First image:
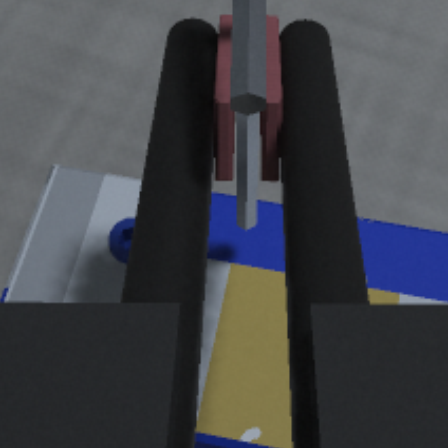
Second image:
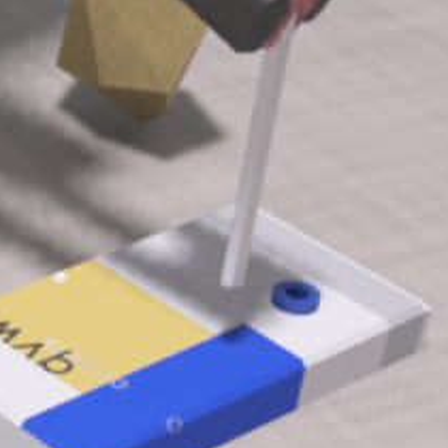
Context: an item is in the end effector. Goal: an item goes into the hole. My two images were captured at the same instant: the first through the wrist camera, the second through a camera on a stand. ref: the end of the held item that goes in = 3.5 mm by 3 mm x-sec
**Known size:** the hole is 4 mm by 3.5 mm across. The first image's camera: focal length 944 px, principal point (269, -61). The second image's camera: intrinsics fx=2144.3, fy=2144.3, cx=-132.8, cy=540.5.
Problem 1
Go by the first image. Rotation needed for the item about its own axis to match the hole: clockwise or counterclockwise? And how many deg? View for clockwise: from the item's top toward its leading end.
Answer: 10.4° clockwise

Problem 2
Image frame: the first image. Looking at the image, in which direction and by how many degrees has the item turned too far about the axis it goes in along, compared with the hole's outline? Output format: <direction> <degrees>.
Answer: counterclockwise 10.4

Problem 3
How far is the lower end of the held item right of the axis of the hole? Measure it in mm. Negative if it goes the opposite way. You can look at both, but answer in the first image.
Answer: +18

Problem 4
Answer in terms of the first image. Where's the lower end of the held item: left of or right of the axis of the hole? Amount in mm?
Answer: 18 mm right

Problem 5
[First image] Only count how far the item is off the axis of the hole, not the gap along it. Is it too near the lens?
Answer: Yes

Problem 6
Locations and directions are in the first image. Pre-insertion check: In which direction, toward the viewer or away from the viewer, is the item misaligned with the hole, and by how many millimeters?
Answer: Toward the viewer, 4 mm

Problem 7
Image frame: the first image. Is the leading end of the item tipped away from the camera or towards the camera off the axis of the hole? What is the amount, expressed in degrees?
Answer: 0.0°

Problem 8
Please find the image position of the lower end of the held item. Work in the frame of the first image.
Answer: (246, 220)

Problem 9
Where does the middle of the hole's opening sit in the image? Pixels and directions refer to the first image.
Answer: (130, 237)

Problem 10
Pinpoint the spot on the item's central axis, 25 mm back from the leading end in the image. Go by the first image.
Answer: (247, 134)

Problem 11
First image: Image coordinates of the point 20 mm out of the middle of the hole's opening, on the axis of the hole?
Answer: (119, 176)

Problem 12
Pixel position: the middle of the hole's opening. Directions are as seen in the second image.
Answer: (297, 292)

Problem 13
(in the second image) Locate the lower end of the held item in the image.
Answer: (231, 282)

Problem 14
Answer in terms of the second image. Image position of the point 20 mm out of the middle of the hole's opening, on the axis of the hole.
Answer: (323, 172)

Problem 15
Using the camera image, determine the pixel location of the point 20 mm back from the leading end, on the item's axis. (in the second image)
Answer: (256, 155)

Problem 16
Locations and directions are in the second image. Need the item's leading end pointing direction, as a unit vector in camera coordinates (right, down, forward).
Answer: [-0.07, 0.79, 0.61]

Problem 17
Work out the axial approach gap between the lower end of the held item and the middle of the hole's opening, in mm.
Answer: 9

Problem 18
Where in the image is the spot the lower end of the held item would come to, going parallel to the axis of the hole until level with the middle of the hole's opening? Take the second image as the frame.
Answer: (221, 336)

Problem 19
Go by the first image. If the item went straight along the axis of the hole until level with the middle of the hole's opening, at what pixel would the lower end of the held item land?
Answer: (246, 246)

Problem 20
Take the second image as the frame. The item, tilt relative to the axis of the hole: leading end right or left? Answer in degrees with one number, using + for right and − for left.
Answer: 0.0
